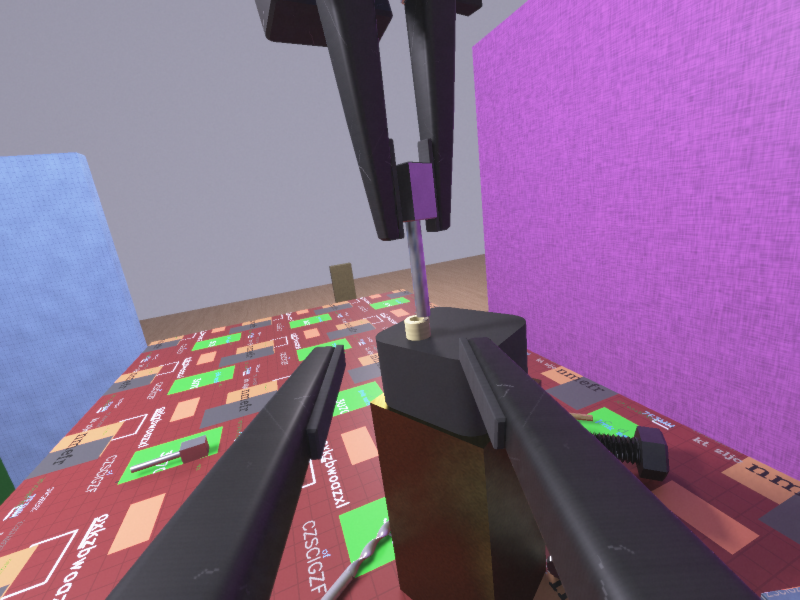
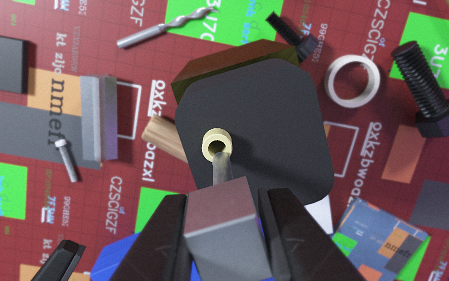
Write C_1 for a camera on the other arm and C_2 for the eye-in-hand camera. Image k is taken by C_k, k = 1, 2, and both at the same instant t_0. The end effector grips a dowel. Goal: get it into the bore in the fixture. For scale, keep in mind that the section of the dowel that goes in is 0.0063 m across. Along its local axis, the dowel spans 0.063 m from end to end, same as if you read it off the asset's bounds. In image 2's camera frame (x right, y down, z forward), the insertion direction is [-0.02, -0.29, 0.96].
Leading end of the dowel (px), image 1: (423, 315)
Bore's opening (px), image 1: (416, 318)
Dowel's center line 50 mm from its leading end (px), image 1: (410, 199)
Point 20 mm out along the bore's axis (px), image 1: (411, 275)
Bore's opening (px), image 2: (217, 148)
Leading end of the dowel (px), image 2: (221, 159)
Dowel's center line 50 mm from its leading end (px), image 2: (227, 225)
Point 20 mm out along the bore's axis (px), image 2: (217, 168)
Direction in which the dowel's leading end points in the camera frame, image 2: [-0.04, -0.26, 0.97]
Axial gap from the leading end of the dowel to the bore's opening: 1.9 mm
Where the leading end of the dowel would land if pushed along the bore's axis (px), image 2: (221, 158)
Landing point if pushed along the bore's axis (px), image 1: (424, 319)
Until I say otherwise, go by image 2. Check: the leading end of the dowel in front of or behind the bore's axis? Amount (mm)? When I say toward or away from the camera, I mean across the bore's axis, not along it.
Behind, 3.6 mm
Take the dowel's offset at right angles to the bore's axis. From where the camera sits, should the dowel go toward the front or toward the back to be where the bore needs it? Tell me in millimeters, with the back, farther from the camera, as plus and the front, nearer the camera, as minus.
-3.6 mm
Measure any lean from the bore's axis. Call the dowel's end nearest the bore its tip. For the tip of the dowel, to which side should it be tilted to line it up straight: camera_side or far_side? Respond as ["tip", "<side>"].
["tip", "camera_side"]
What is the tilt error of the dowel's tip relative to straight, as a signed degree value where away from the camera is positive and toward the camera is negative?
+2°
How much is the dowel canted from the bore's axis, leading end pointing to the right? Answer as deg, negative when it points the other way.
-1
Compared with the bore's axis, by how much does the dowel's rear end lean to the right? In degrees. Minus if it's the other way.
1
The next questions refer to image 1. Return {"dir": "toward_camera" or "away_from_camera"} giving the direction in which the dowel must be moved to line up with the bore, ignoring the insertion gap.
{"dir": "away_from_camera"}
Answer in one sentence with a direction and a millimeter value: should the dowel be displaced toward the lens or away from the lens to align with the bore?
It should be displaced 2.2 mm away from the lens.
